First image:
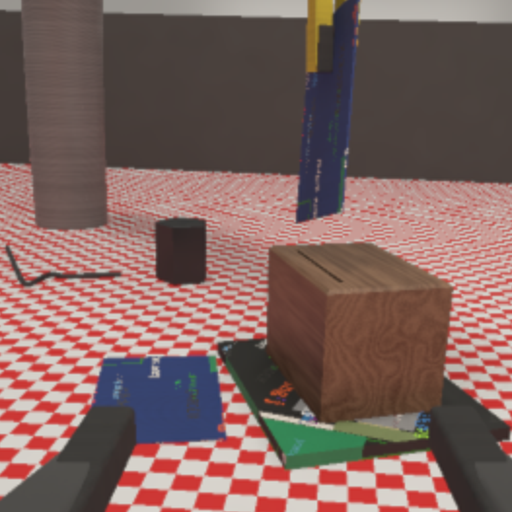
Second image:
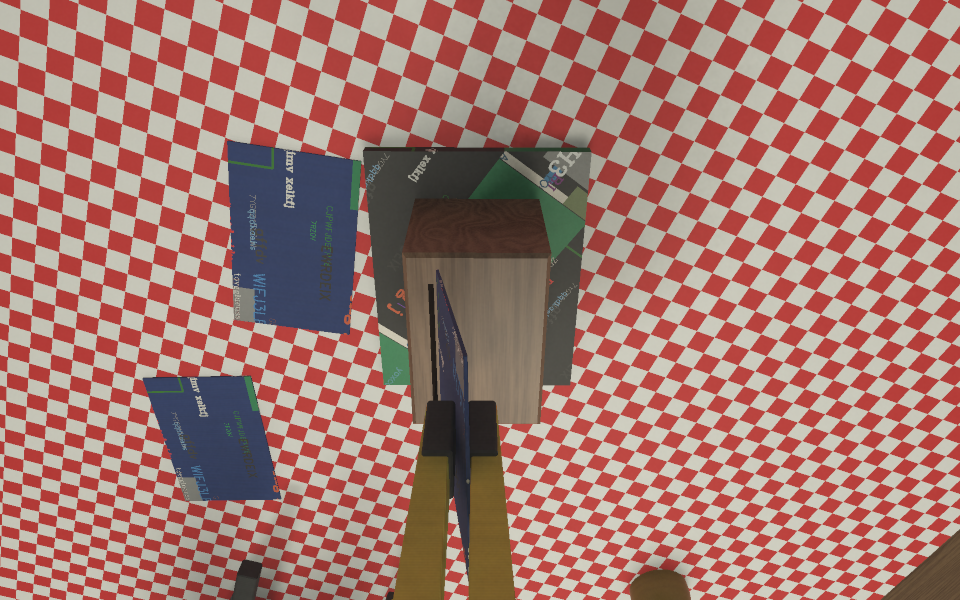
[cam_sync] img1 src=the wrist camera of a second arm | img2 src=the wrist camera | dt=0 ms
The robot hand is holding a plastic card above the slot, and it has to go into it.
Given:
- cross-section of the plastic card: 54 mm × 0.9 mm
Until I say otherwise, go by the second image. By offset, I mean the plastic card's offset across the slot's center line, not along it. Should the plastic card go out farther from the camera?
Yes
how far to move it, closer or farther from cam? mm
farther, 12.8 mm
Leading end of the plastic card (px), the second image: (439, 346)
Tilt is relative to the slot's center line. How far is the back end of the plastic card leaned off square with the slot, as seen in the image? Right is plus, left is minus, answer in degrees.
5.6°
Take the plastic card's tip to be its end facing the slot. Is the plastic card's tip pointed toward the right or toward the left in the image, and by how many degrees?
Toward the left, 5.6°
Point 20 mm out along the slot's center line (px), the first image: (319, 216)
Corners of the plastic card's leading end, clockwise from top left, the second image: (435, 273), (438, 273), (443, 416), (441, 416)
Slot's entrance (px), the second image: (433, 349)
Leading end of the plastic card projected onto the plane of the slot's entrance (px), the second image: (442, 320)
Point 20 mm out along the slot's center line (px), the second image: (429, 381)
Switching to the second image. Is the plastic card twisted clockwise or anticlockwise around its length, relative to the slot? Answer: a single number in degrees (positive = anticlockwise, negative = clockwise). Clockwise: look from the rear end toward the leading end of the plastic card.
0.2
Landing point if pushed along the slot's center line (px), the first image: (315, 257)
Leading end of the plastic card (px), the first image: (317, 218)
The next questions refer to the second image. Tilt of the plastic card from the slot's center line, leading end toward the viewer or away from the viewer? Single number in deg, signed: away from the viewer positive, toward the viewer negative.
16.1
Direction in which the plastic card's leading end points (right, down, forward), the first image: [-0.08, 1.00, 0.02]
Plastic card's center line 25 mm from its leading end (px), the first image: (321, 159)
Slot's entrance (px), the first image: (317, 264)
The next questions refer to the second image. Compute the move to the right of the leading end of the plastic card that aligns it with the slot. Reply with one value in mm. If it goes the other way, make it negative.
-2.2
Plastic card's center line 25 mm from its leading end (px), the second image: (445, 373)
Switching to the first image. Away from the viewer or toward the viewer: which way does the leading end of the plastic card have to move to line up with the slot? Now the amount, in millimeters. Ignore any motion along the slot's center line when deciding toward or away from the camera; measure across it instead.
13.0 mm toward
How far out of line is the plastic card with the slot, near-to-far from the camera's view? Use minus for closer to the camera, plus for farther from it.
+13.0 mm
